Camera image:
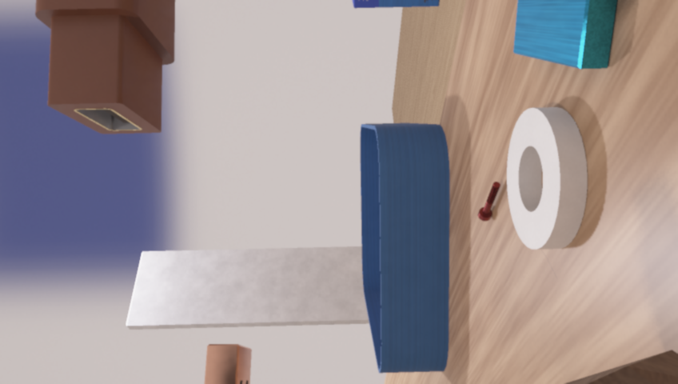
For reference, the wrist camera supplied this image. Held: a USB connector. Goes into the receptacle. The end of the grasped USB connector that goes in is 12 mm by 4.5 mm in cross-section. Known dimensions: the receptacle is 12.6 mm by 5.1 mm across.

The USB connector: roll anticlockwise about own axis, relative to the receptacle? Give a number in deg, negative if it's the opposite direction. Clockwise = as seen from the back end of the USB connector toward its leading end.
0
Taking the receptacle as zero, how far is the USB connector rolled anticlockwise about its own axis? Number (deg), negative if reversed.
0
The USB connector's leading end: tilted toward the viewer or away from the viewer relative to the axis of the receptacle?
Away
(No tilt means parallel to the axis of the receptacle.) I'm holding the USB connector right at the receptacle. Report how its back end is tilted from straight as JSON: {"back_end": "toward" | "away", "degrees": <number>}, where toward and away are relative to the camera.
{"back_end": "toward", "degrees": 11}
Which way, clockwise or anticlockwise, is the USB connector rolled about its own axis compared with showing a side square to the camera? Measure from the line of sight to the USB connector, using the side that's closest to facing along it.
Anticlockwise
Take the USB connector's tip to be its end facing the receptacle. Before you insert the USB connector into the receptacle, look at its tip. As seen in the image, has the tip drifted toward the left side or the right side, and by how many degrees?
The right side, 5 degrees
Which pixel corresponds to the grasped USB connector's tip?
(231, 346)
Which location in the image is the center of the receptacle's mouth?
(110, 120)
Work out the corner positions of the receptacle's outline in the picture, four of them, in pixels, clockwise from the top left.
(74, 109), (109, 108), (140, 129), (110, 130)
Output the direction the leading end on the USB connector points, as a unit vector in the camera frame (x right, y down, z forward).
[0.00, -0.94, 0.33]
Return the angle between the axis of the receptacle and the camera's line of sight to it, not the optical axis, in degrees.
76
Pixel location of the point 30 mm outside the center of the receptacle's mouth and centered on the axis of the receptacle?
(104, 315)
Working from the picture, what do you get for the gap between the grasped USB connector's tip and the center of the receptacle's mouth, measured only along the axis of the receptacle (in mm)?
35
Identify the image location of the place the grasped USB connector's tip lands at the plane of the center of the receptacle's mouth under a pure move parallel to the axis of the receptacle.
(231, 117)
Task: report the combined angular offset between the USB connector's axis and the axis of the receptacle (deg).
12
